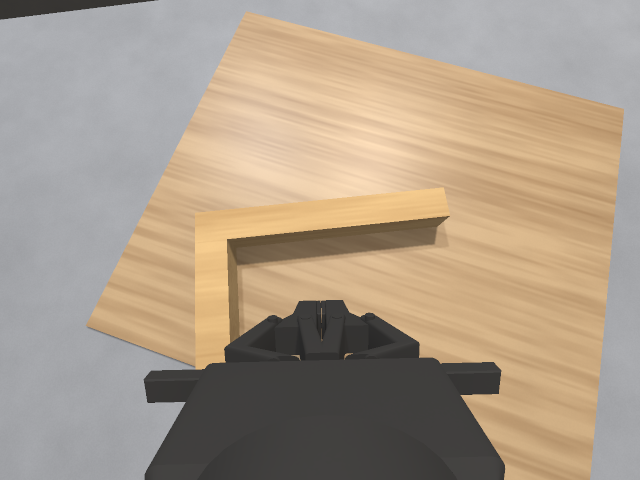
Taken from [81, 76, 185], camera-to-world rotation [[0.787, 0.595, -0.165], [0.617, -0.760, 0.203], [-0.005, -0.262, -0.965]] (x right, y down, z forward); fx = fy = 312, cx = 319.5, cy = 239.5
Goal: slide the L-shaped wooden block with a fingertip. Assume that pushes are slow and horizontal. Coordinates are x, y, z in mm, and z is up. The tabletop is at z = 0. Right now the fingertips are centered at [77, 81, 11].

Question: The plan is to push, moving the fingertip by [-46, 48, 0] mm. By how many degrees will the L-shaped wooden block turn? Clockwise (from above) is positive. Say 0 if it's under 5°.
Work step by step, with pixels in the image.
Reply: The push goes from [321, 312] to [310, 198].
In the image, it goes mostly up.
The center of mass is at [285, 255].
The push's line passes right of the center of mass.
Pushing up, right of the center of mass, turns it counterclockwise.
Answer: -7
